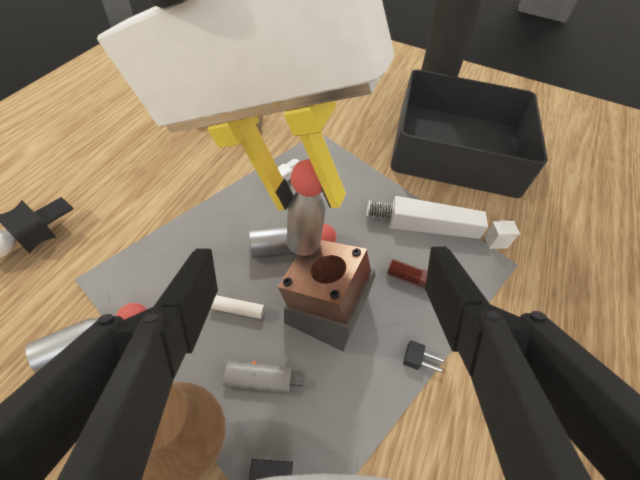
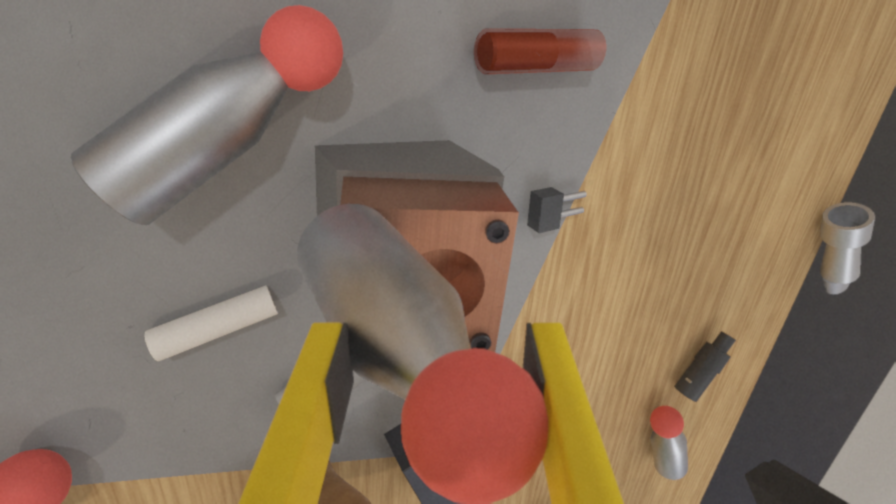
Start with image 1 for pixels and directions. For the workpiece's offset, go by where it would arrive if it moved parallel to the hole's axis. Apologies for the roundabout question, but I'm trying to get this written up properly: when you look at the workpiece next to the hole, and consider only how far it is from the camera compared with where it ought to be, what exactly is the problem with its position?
It's too far from the camera
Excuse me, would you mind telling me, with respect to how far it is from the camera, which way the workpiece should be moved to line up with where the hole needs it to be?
Nearer the camera
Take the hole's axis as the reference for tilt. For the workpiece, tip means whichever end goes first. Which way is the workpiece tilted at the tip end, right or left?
Left
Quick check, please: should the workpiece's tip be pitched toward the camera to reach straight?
Yes
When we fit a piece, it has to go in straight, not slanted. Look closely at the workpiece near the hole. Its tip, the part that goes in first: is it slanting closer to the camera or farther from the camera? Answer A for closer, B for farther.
B
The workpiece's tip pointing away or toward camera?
away
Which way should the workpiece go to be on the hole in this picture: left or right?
right
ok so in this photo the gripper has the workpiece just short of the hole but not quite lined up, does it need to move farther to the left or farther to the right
farther to the right
